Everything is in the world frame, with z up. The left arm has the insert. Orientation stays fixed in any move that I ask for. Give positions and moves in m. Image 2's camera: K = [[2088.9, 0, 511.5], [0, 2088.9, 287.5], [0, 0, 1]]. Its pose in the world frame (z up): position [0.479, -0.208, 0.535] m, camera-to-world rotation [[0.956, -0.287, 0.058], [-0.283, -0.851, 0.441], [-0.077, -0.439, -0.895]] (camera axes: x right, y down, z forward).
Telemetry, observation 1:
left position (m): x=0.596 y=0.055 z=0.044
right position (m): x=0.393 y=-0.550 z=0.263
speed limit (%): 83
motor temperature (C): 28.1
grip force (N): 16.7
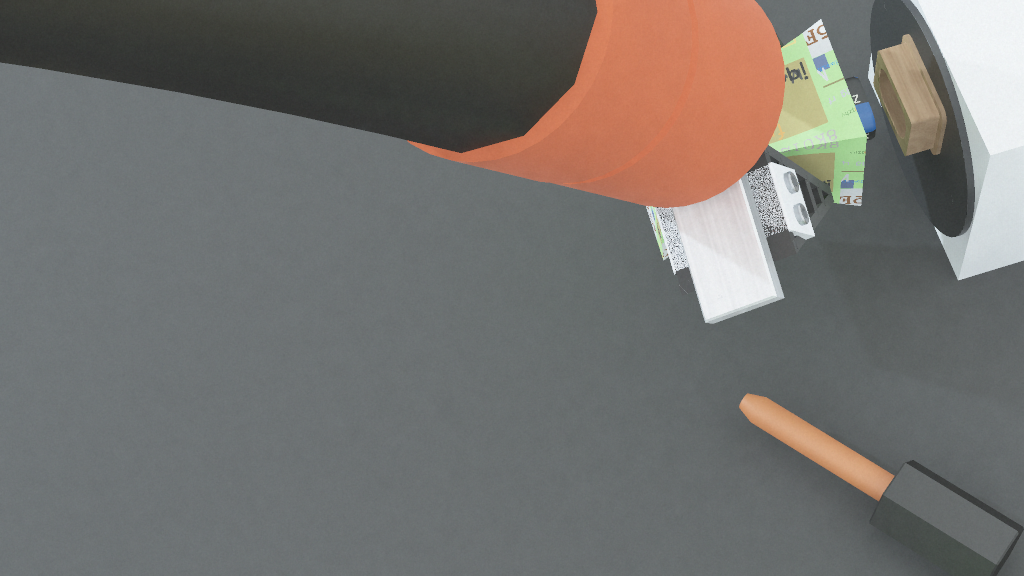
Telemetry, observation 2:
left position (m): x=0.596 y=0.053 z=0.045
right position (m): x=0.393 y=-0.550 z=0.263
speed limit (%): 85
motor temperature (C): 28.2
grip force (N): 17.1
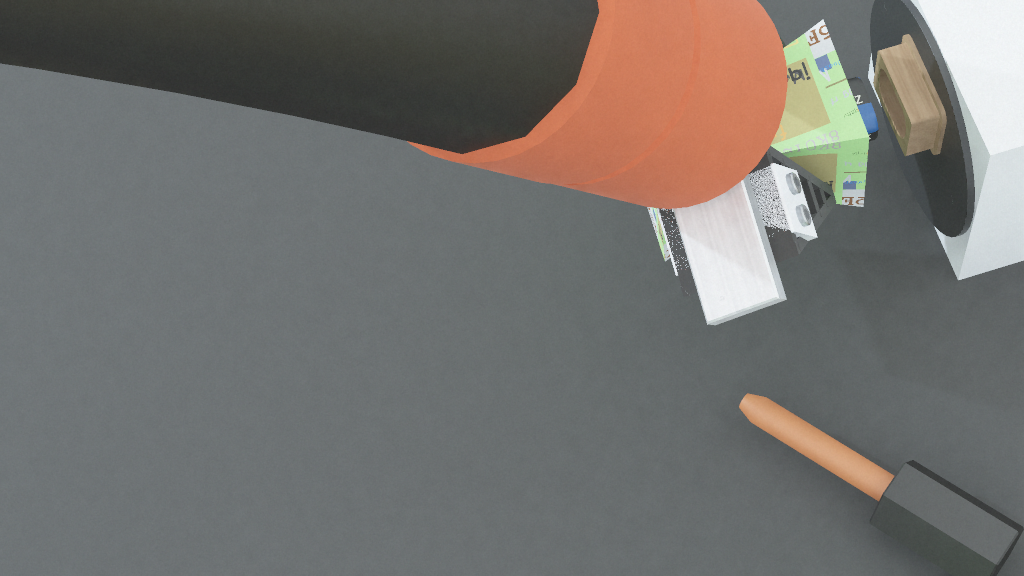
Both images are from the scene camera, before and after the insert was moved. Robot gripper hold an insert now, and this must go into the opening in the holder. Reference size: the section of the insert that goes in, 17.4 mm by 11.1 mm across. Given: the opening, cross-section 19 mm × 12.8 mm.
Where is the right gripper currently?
x=0.393 y=-0.550 z=0.263
